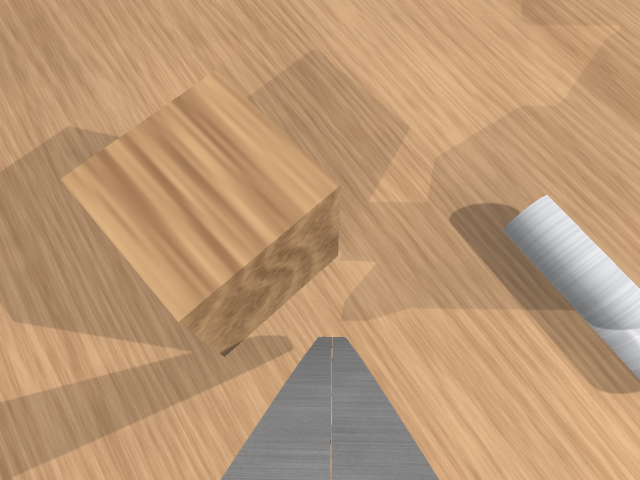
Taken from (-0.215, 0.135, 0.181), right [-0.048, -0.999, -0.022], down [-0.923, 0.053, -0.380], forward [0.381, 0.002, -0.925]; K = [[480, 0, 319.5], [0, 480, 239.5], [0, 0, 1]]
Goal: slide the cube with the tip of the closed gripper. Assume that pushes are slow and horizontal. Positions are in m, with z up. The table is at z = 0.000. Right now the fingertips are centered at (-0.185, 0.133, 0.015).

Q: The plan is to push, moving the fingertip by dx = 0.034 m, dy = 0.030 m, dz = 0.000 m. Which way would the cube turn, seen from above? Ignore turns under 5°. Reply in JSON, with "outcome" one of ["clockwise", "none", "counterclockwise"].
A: {"outcome": "none"}

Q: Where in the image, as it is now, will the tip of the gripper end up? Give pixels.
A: (245, 255)
